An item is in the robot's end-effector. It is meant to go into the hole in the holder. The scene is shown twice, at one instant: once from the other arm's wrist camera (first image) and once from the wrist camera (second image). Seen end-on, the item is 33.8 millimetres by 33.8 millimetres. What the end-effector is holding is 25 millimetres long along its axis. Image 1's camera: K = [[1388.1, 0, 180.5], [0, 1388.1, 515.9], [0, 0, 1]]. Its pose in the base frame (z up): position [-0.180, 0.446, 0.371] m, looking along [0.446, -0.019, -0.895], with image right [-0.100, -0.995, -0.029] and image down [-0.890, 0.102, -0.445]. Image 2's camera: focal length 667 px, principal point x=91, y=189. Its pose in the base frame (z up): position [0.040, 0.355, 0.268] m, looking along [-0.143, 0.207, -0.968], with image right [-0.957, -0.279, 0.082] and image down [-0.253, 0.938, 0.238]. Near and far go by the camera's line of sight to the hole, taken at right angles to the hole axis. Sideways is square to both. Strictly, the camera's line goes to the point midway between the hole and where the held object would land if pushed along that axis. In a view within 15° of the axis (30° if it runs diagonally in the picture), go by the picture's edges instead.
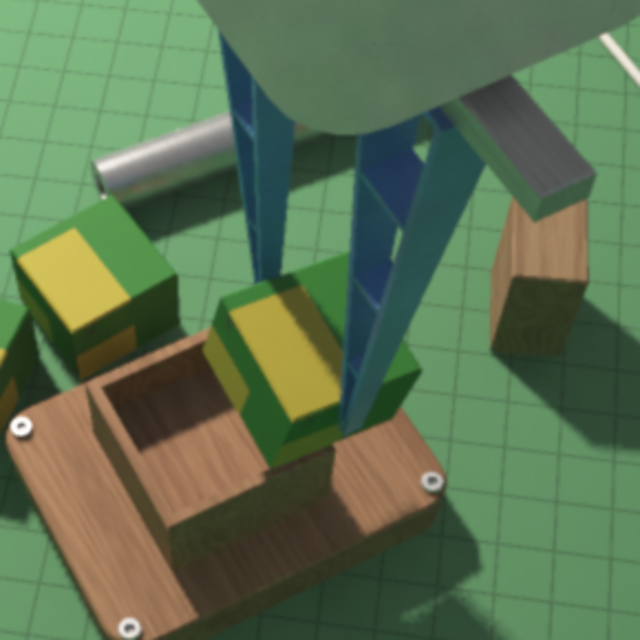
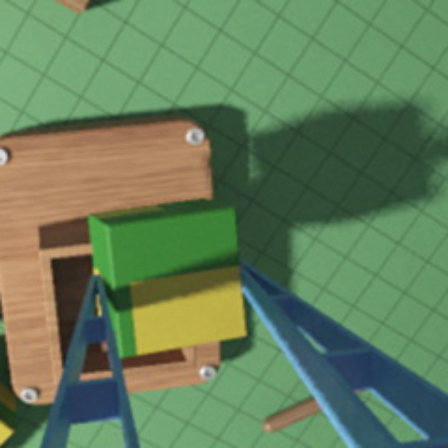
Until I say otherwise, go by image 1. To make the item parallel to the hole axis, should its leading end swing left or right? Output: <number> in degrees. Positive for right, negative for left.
11

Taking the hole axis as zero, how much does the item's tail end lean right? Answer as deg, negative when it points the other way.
11

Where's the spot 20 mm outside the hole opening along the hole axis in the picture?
x=207, y=371

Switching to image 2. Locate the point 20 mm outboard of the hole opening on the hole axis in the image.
x=129, y=340

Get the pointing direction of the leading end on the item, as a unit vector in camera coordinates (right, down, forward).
[-0.19, -0.08, 0.98]

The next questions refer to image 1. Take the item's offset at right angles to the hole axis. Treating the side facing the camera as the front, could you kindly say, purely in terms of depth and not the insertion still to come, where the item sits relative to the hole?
Behind it

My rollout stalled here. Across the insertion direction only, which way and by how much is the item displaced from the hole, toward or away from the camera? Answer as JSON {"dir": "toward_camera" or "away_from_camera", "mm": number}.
{"dir": "away_from_camera", "mm": 1.7}

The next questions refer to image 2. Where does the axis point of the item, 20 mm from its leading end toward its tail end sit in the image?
x=173, y=278

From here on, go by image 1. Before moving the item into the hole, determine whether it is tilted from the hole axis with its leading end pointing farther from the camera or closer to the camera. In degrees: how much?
farther, 2°

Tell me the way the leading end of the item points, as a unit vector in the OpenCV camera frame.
[-0.15, 0.40, 0.90]

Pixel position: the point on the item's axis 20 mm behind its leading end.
x=317, y=343

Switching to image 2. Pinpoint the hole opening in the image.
x=120, y=311

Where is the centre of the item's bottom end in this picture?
x=151, y=263

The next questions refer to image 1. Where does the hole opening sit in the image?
x=208, y=415

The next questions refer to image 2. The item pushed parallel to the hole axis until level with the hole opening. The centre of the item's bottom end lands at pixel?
x=145, y=250

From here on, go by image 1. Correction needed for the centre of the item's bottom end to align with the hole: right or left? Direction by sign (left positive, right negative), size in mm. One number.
21.0

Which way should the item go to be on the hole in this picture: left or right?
left

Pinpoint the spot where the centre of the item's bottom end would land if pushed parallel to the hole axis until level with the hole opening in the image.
x=294, y=411

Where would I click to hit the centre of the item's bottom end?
x=297, y=386

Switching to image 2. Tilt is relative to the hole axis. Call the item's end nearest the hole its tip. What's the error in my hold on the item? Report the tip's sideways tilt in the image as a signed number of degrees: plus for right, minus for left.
-9°

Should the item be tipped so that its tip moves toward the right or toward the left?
Its tip should move toward the right.
